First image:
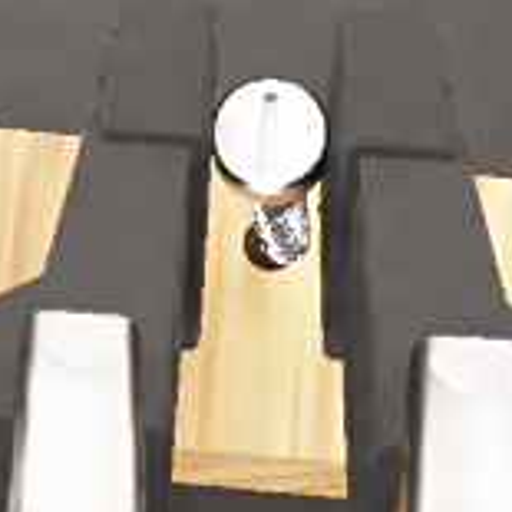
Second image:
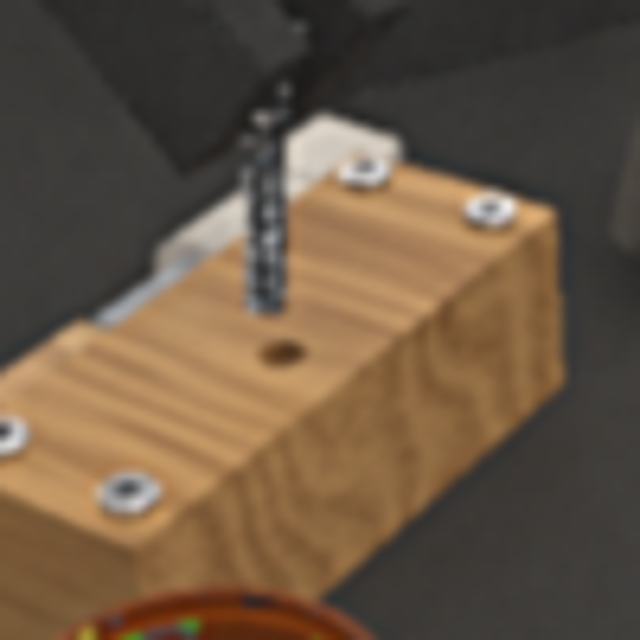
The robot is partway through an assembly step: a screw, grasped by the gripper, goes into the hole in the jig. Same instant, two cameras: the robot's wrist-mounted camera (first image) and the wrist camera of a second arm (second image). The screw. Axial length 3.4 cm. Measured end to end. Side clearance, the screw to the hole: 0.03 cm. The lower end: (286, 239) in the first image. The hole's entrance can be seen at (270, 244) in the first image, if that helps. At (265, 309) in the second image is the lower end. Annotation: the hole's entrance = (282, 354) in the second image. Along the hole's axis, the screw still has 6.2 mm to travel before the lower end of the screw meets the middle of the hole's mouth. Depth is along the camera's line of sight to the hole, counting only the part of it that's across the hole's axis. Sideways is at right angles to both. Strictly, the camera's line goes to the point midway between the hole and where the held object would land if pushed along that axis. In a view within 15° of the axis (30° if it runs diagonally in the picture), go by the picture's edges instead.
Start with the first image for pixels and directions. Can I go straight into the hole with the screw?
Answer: No. Swing the screw's rear end 9.2° right and 6.1° away from the camera, pivoting on its lower end. Move the screw 1.1 mm left and 0.6 mm away from the camera. Then slide it straight in.
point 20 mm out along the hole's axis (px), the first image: (302, 187)
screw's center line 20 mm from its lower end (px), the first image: (277, 182)
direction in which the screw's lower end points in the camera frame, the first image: [0.13, 0.32, 0.94]
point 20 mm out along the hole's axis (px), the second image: (264, 202)
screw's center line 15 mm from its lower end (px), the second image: (266, 183)
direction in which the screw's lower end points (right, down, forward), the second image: [0.00, 0.92, 0.38]
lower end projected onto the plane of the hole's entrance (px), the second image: (271, 354)
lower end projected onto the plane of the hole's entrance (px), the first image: (277, 255)
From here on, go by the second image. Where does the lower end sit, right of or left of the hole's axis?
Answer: left
